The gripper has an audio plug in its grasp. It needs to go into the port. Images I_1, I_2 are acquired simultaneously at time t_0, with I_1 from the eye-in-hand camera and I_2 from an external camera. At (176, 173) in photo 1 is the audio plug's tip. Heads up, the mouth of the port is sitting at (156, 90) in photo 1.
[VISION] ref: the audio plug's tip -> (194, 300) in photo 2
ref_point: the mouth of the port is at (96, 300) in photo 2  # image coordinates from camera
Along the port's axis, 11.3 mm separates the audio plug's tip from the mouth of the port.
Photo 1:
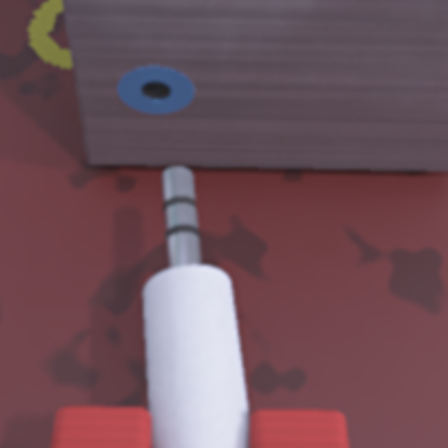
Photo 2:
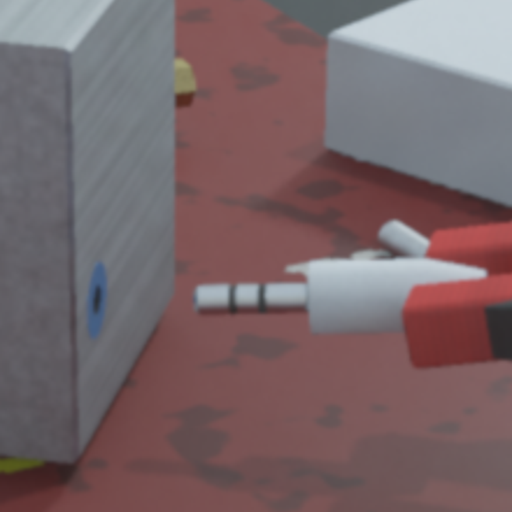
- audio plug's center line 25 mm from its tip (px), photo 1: (197, 403)
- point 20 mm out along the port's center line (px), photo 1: (144, 245)
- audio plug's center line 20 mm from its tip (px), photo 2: (361, 297)
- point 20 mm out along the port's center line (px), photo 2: (261, 317)
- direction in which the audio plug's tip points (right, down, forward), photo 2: [-1.00, 0.01, 0.07]
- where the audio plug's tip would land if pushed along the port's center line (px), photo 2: (102, 290)
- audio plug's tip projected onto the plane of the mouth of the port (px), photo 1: (180, 91)
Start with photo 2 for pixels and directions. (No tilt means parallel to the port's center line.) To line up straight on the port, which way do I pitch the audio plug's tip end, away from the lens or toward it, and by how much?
Away from the lens, 4.5°
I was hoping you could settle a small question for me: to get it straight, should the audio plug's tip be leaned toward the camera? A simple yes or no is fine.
No
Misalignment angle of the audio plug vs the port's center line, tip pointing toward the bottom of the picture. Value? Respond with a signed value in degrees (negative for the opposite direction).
7.1
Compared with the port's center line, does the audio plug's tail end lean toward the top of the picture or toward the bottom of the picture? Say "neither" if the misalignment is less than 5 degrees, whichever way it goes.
up
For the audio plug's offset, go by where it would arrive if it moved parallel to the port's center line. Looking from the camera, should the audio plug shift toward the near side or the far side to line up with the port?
Near side
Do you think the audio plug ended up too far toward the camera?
No
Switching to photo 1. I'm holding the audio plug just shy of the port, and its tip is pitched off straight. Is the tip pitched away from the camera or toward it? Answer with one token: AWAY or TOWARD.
AWAY
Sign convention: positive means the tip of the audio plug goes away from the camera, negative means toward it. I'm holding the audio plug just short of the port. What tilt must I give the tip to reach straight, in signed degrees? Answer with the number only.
-5.0
